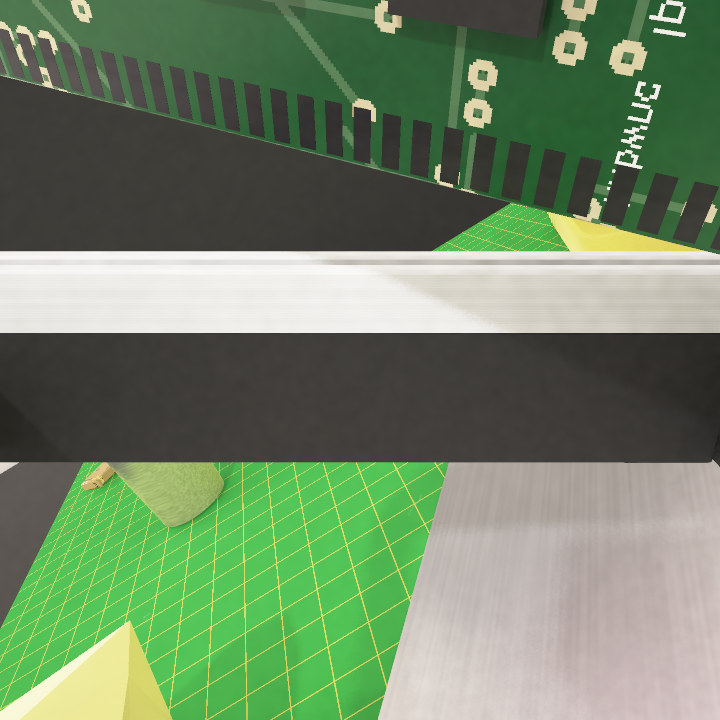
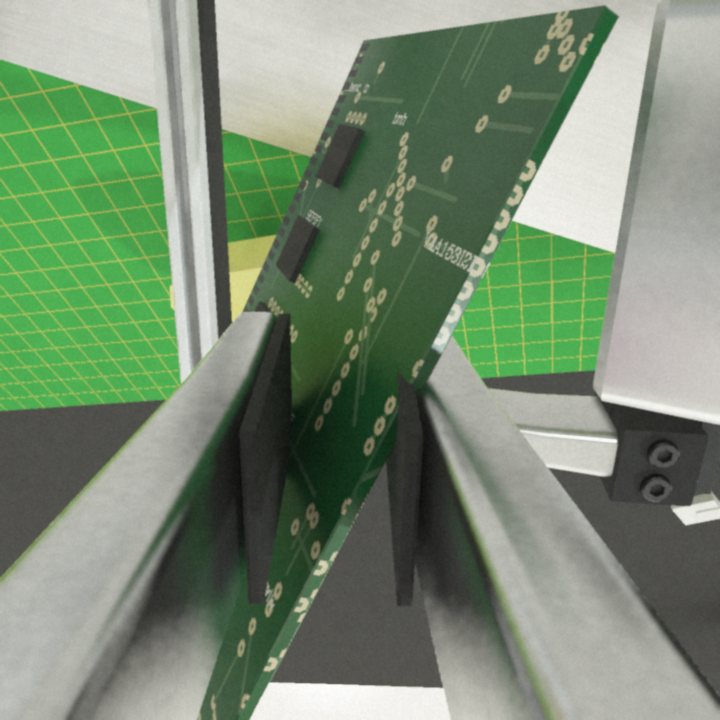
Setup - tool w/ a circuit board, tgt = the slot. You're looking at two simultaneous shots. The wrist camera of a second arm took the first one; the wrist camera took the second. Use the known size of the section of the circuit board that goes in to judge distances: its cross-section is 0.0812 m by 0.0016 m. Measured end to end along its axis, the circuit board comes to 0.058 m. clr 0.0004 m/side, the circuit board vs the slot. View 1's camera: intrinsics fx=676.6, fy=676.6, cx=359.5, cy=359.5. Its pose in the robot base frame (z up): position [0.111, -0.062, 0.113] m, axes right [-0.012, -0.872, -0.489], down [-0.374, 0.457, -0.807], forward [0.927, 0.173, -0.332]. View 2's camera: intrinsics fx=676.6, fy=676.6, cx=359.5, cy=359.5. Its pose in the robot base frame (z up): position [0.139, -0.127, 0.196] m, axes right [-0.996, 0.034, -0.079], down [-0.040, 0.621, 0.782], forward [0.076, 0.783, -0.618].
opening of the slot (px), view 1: [346, 260]
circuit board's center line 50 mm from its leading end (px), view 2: [352, 419]
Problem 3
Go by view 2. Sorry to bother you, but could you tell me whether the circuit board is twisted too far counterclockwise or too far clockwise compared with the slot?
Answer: Clockwise
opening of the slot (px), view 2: [181, 181]
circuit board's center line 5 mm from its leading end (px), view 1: [140, 39]
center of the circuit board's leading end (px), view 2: [259, 283]
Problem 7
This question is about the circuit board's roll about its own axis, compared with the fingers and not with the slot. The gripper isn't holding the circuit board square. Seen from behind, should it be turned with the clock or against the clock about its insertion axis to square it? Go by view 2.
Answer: It should be turned against the clock.
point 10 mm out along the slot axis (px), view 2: [166, 190]
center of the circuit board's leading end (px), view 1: [155, 109]
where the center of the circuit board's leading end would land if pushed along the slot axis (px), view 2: [271, 258]
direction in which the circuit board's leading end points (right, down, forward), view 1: [0.00, 0.70, 0.71]
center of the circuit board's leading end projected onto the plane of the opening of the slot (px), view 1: [183, 319]
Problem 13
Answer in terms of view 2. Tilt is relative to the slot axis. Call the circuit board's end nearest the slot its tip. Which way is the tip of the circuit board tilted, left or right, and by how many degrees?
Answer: Left, 18 degrees
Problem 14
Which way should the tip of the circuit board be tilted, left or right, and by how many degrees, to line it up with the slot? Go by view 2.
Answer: Right, 18 degrees
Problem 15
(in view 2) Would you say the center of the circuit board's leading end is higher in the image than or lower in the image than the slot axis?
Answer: lower
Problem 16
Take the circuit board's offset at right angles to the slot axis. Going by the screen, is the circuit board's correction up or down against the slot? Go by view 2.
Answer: The correction is up on the screen.
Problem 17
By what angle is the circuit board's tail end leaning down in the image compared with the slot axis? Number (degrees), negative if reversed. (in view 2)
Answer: 0
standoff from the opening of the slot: 17.0 mm
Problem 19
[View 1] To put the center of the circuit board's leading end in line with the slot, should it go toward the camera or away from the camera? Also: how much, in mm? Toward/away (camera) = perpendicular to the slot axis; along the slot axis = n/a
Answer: away, 13.7 mm
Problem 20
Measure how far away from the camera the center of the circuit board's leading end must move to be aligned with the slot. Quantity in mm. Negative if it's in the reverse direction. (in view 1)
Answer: 13.7
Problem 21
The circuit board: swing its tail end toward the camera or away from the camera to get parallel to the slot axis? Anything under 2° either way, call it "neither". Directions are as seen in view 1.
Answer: away
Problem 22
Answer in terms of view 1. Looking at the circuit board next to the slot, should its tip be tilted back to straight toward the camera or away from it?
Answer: Its tip should be tilted back toward the camera.
